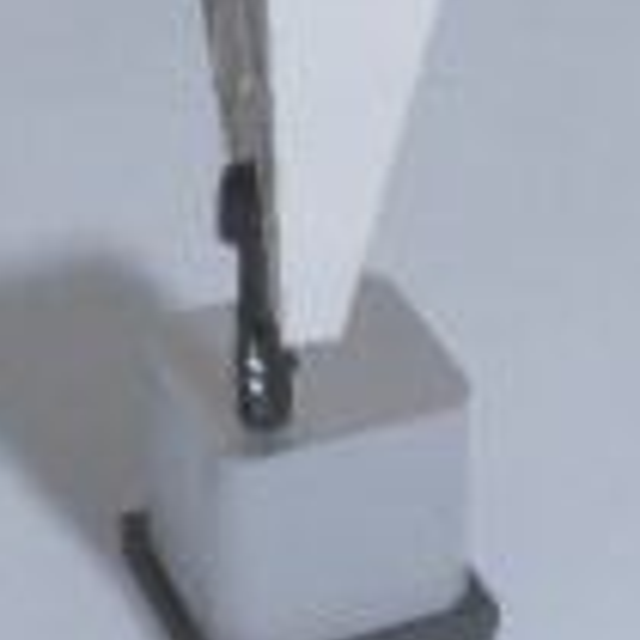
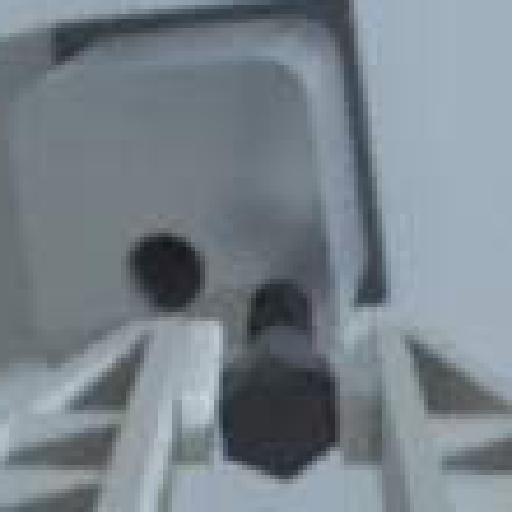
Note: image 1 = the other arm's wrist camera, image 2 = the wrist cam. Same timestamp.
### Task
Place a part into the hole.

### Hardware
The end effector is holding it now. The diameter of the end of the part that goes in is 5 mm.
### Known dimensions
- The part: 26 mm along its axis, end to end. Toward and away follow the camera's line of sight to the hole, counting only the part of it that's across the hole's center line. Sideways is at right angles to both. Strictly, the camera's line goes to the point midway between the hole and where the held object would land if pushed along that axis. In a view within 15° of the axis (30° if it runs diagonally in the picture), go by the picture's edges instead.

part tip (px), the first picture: (264, 414)
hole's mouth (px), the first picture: (263, 362)
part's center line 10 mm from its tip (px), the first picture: (265, 328)
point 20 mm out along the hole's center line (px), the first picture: (259, 173)
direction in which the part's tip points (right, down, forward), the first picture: [-0.03, 0.78, 0.63]
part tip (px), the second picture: (280, 308)
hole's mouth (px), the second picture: (164, 273)
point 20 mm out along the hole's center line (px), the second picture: (111, 349)
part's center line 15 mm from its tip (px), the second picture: (279, 369)
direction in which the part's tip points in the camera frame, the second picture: [-0.03, -0.21, 0.98]
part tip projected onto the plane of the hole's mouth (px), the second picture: (282, 304)
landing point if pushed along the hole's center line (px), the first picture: (264, 426)
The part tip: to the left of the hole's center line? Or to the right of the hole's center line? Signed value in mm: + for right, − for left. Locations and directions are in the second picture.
9.1
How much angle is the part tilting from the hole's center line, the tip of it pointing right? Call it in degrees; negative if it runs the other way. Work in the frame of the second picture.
-6
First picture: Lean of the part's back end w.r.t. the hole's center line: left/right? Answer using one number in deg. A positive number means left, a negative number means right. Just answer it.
-1
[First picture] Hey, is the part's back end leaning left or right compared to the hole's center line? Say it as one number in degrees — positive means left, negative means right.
-1
